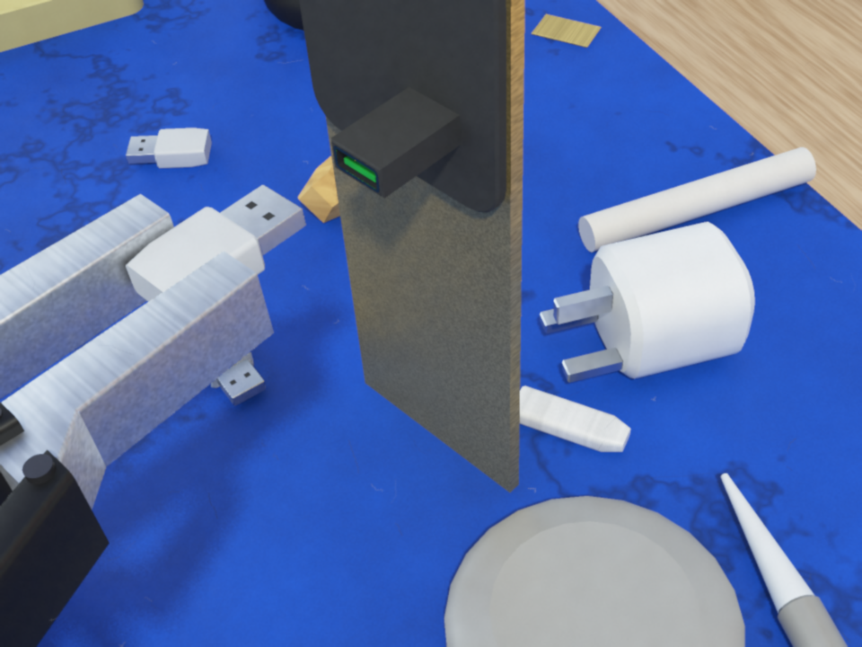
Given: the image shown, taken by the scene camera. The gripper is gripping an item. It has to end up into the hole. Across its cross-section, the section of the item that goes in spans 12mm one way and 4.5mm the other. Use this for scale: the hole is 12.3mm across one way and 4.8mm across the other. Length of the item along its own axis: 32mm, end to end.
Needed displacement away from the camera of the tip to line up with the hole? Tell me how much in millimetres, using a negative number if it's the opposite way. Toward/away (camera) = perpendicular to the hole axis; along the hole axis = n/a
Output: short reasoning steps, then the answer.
Tip at (284, 204), hole at (356, 168)
Gap along the axis ≈ 23.9 mm
Pushed straight in, it lands at (372, 145)
Its miss has a component of 26.9 px towards the camera
Scale that way ≈ 2.34 px/mm
Offset = 26.9 / 2.34 = 11.5 mm
Answer: 11.5

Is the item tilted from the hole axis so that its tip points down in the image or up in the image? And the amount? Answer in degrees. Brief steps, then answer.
Tip at (284, 204)
30 mm back along its center line: (160, 288)
If it were straight, that would be at (160, 288)
The difference has a component of 0.3 px down in the image
At about 5.55 px/mm, that's 0.3 / 5.55 = 0.1 mm
Its back end leans asin(0.1 / 30) = 0° that way
Answer: 0 degrees

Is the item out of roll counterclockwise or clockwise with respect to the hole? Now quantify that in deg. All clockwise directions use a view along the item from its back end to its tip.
counterclockwise, 4 degrees

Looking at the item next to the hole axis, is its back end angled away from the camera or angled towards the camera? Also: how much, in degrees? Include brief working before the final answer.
Tip at (284, 204)
30 mm back along its center line: (160, 288)
If it were straight, that would be at (160, 288)
The difference has a component of 0.2 px away from the camera
At about 1.65 px/mm, that's 0.2 / 1.65 = 0.1 mm
Its back end leans asin(0.1 / 30) = 0° that way
Answer: 0 degrees
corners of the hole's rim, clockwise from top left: (335, 148), (375, 172), (377, 190), (338, 165)
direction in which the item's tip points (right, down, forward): [0.70, -0.56, 0.45]
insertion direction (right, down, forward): [0.70, -0.56, 0.45]
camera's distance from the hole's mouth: 24.5 cm
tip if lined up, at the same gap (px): (271, 226)
